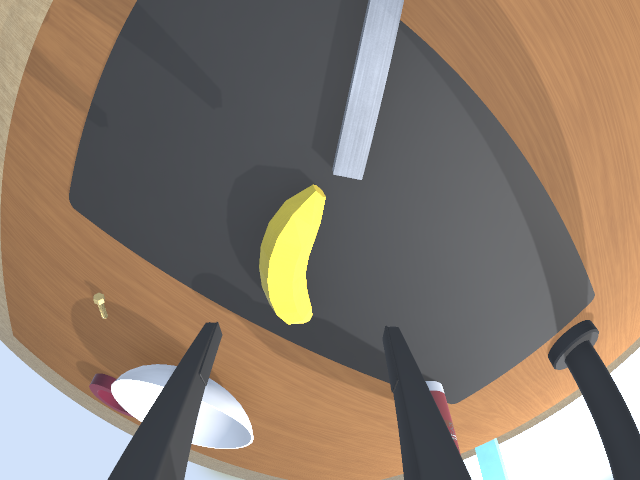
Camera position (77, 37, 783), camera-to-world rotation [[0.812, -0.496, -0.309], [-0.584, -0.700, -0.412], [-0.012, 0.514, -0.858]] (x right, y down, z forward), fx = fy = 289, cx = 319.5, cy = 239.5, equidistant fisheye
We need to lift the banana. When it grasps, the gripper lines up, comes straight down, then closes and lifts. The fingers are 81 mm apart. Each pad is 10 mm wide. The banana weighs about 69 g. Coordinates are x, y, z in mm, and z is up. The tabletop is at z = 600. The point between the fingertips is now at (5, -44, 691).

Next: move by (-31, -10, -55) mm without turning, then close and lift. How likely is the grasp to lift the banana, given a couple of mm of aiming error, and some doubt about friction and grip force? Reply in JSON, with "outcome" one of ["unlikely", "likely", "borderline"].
{"outcome": "unlikely"}

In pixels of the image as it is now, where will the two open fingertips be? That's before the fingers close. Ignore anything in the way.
(224, 294) and (338, 297)

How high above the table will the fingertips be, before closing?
36 mm
